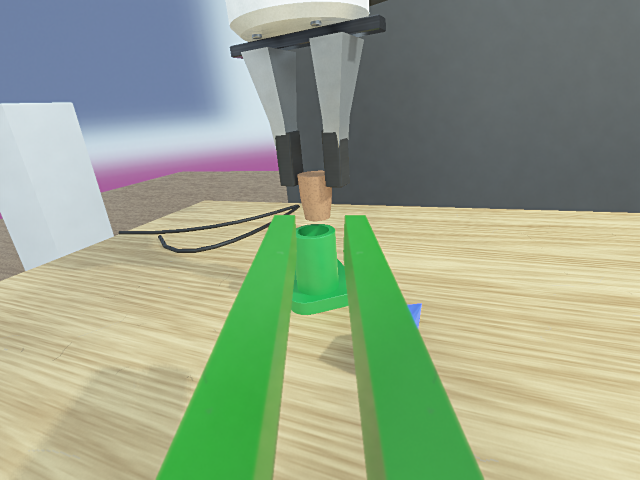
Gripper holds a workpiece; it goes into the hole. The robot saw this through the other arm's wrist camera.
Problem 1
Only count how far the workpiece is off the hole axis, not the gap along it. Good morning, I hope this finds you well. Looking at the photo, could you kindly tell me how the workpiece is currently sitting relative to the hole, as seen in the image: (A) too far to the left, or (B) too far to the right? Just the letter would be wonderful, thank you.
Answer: B
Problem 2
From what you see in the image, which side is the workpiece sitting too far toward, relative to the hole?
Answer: The right
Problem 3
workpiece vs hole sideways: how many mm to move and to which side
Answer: 3.4 mm, left
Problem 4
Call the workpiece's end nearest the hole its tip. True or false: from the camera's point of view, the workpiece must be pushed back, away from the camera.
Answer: False
